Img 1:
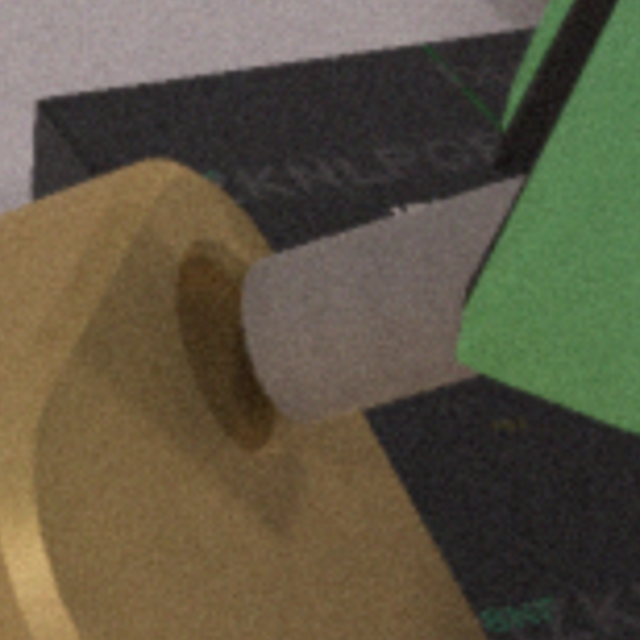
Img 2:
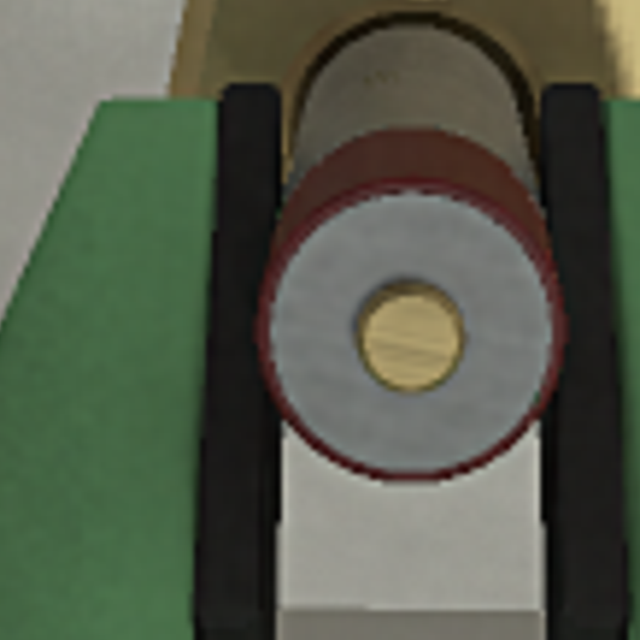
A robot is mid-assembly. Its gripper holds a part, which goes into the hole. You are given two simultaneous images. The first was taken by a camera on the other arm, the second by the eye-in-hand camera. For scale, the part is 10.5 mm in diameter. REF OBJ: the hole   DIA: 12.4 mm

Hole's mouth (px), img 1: (236, 348)
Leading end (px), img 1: (282, 343)
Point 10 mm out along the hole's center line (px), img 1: (378, 299)
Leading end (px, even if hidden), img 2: (411, 134)
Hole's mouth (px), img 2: (413, 140)
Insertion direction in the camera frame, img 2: [0.05, -0.09, 0.99]
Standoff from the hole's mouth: 2.8 mm
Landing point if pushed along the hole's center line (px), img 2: (413, 126)
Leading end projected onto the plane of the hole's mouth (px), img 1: (242, 356)
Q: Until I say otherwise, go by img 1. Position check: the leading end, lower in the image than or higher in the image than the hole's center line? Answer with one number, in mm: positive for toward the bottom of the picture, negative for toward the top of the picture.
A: +0.6
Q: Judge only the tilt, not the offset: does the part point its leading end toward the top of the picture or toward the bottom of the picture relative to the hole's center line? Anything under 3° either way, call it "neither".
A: neither
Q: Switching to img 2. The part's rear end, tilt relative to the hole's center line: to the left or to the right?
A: Right
